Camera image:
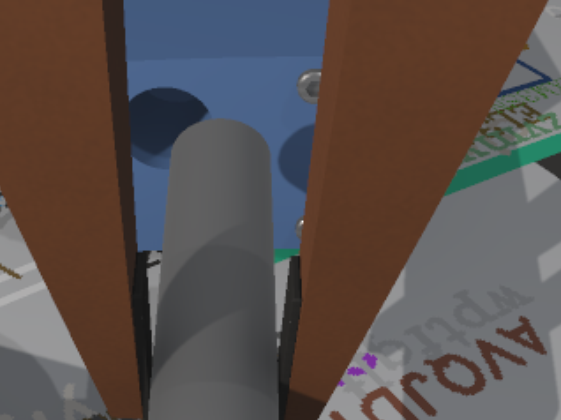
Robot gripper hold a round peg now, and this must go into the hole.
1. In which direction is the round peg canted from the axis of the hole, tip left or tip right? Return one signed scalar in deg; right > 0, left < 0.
-1
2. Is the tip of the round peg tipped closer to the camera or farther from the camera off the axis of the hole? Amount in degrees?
6° closer
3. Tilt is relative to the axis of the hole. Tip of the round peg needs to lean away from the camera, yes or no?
Yes
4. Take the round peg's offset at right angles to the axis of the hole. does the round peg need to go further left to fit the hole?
yes
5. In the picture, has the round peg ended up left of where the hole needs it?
No
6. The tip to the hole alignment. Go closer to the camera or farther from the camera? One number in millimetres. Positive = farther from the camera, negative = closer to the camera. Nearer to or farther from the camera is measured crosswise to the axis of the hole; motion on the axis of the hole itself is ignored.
7
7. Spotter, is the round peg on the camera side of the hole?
Yes
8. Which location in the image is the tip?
(220, 158)
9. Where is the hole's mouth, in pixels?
(166, 129)
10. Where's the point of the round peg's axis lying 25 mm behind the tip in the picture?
(217, 266)
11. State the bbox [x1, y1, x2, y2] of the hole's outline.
[118, 87, 213, 169]
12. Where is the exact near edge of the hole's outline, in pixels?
(169, 87)
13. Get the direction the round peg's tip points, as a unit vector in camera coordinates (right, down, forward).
[0.01, -0.79, 0.61]
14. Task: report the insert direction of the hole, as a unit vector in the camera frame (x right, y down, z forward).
[0.02, -0.72, 0.69]
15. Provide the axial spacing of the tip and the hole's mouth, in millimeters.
19
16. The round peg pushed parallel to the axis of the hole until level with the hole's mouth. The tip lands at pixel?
(223, 103)
